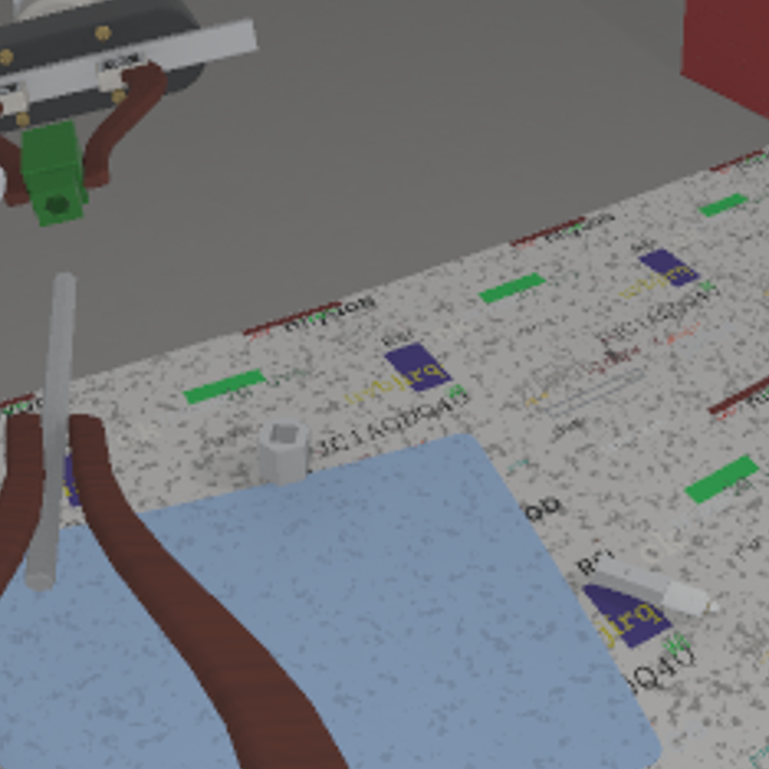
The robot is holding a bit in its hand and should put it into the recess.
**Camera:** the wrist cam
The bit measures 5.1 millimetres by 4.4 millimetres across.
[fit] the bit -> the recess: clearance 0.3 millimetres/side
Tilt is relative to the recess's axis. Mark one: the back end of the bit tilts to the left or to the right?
left
